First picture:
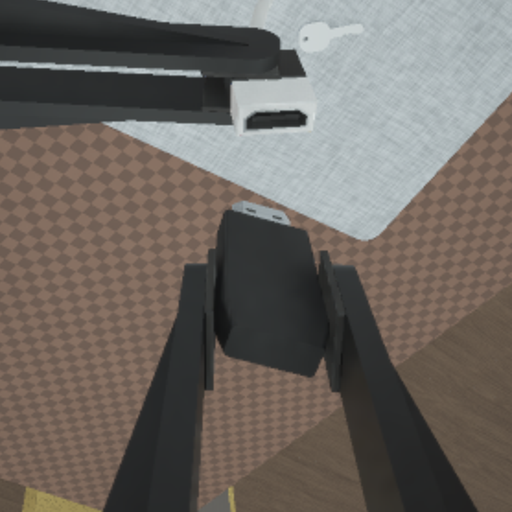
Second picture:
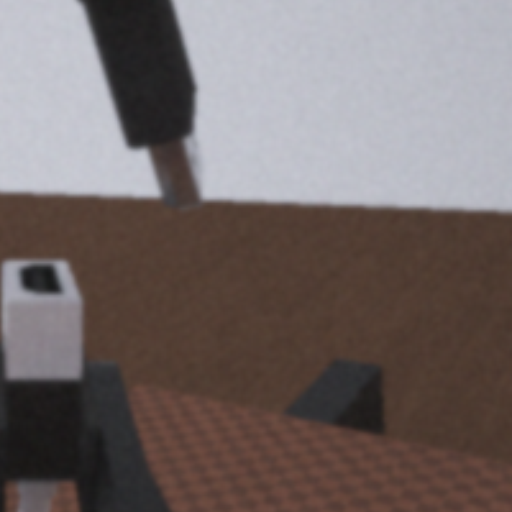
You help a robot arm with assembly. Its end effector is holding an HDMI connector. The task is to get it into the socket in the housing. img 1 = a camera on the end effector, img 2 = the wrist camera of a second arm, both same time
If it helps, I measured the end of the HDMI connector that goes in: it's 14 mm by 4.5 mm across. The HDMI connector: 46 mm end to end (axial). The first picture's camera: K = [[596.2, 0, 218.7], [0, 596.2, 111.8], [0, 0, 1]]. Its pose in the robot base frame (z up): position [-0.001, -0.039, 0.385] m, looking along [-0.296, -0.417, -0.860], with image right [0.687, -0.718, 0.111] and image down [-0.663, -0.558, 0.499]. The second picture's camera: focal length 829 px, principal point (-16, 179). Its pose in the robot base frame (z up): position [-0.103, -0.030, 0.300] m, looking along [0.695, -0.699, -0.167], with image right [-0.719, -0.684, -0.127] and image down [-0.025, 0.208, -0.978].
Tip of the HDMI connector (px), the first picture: (260, 213)
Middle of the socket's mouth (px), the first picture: (276, 119)
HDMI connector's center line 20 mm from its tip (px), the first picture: (264, 260)
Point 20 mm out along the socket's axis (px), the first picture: (296, 178)
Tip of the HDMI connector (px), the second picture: (184, 186)
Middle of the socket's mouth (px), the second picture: (39, 278)
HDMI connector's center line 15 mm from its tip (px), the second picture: (151, 71)
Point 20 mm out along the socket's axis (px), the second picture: (41, 126)
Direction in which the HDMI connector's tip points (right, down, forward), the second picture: [0.33, 0.90, 0.28]
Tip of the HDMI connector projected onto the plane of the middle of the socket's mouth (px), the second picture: (180, 289)
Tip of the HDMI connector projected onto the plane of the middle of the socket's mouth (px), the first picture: (250, 175)

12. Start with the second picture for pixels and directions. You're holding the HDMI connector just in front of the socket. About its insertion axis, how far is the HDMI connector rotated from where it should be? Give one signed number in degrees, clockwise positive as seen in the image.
+16°

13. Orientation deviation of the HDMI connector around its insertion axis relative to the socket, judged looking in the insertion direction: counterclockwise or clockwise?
clockwise

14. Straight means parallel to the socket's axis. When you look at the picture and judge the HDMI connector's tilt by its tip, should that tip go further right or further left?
The tip should go further left.

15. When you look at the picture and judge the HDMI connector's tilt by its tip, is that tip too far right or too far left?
The tip is too far right.

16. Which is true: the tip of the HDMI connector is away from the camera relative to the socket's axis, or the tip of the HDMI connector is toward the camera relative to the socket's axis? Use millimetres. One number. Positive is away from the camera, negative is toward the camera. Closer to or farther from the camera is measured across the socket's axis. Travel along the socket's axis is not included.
-2.5

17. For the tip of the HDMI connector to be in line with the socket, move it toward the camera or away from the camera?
Away

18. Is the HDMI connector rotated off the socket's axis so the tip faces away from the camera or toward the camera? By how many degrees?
12° away

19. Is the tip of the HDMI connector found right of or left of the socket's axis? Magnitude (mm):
17.9 mm right
